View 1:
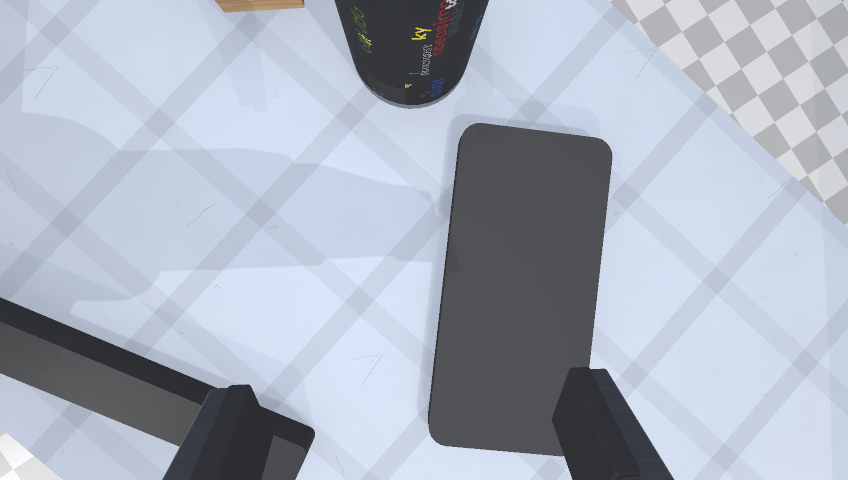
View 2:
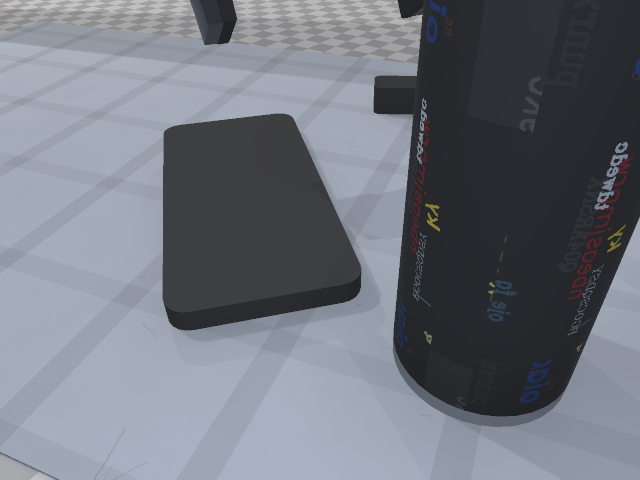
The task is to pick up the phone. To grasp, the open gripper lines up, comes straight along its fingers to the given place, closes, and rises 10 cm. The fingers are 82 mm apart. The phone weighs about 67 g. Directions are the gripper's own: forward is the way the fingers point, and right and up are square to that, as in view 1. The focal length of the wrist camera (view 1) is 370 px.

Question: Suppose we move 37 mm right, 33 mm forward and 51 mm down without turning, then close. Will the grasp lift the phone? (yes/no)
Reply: yes

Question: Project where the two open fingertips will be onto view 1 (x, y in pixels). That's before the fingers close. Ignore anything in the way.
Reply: [404, 399] and [591, 389]

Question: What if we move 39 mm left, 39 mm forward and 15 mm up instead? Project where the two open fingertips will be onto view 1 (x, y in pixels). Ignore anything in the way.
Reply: [169, 279] and [416, 270]

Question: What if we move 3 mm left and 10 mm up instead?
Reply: [243, 389] and [556, 373]

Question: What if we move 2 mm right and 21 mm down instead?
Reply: [286, 448] and [550, 432]
